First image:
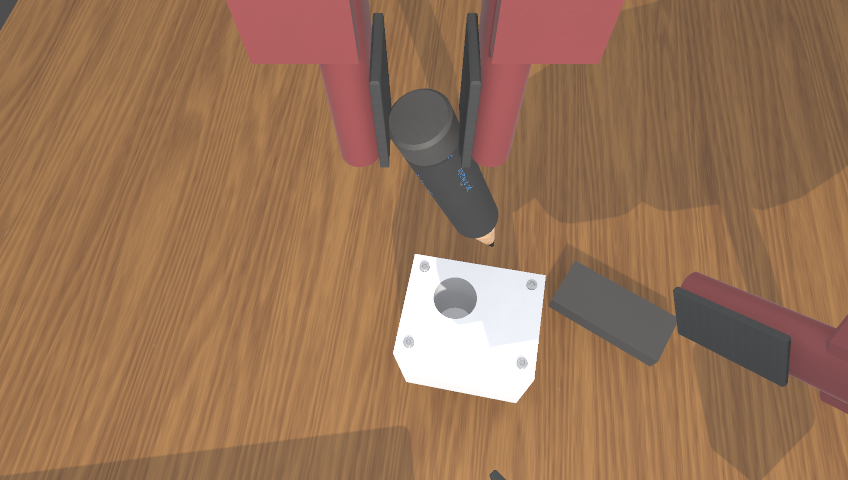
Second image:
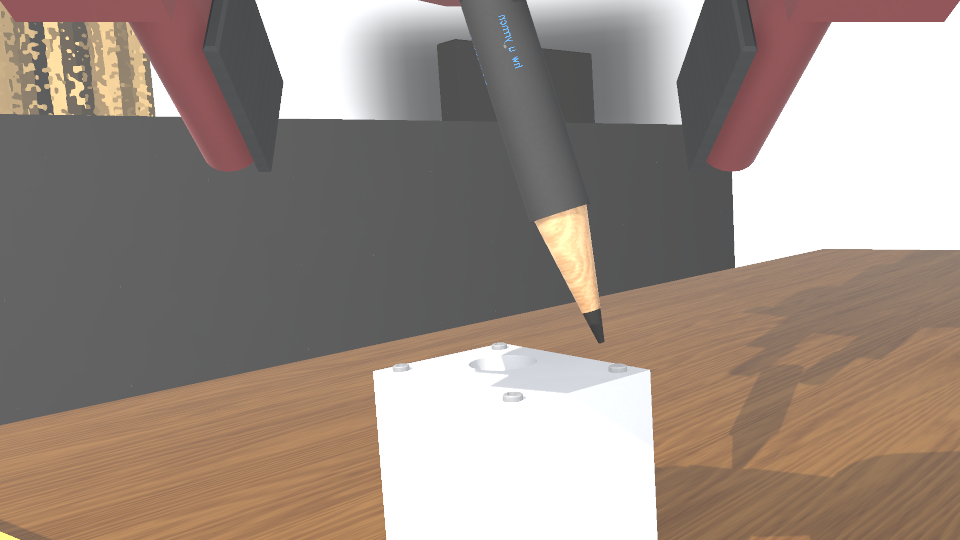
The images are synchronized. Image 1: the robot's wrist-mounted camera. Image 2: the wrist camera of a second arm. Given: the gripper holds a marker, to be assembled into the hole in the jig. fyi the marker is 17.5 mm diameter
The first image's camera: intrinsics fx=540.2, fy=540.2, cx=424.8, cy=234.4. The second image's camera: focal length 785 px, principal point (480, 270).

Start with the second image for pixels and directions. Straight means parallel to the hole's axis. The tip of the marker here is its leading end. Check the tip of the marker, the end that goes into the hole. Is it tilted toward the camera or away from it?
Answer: Toward the camera

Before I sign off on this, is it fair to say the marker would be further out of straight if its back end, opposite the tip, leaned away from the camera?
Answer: Yes

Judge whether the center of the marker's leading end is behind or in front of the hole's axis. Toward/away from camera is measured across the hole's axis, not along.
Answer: behind

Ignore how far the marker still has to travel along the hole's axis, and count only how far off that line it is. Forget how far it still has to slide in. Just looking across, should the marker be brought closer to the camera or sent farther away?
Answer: closer

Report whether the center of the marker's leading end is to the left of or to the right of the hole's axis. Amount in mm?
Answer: right, 27.1 mm

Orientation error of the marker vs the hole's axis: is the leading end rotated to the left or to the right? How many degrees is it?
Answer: right, 14.4°

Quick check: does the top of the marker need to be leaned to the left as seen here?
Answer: No.
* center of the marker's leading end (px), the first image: (491, 245)
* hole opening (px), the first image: (455, 297)
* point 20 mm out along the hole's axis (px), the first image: (455, 281)
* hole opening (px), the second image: (502, 362)
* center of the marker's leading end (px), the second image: (601, 342)
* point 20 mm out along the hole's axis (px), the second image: (498, 288)
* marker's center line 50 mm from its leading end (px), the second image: (546, 170)
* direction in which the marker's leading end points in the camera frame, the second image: [0.31, 0.95, 0.02]
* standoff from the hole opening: 2.4 mm
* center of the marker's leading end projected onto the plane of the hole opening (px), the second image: (601, 351)
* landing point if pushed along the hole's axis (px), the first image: (491, 247)

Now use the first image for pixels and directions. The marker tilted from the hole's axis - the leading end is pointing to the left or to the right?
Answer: right

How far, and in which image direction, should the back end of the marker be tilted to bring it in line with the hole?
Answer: 12.6° to the right
